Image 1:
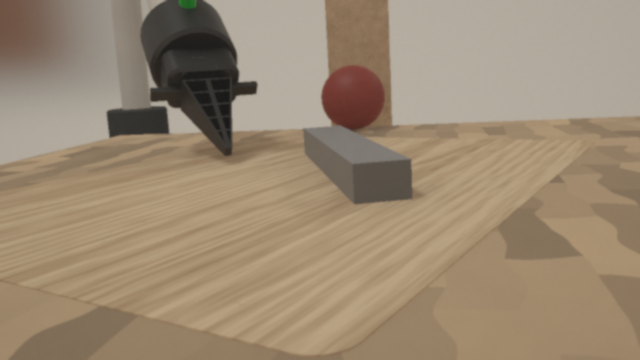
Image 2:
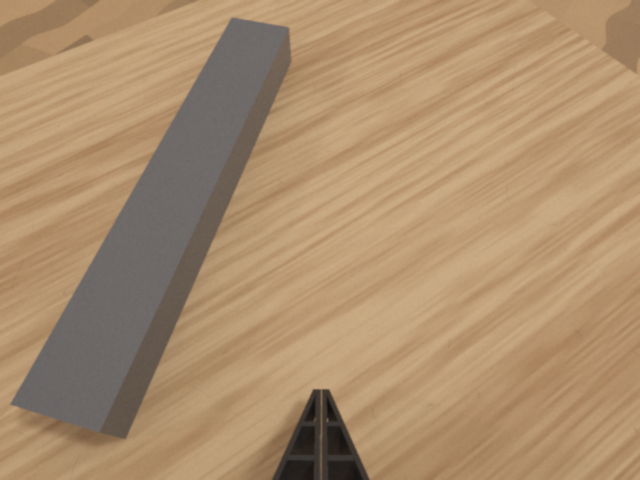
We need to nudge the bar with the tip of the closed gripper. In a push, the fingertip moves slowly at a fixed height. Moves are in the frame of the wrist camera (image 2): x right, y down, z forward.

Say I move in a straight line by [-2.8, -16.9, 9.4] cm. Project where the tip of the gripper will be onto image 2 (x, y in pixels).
[267, 18]

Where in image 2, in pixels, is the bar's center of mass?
[189, 186]

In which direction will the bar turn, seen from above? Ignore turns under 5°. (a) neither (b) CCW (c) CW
b

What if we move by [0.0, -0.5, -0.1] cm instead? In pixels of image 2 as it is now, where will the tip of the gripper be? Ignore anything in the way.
[321, 384]
